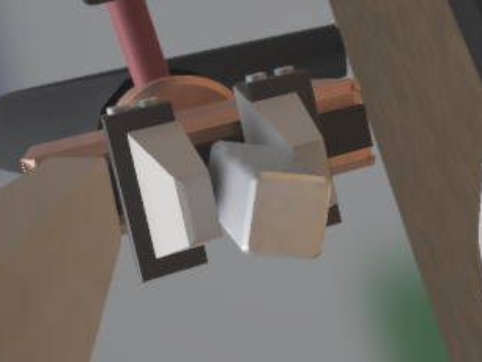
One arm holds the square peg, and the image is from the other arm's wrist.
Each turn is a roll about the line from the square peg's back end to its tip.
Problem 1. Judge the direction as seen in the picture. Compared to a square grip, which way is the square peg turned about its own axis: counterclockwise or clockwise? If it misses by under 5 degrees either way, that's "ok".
Clockwise

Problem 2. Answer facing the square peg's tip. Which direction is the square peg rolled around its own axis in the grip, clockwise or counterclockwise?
Clockwise
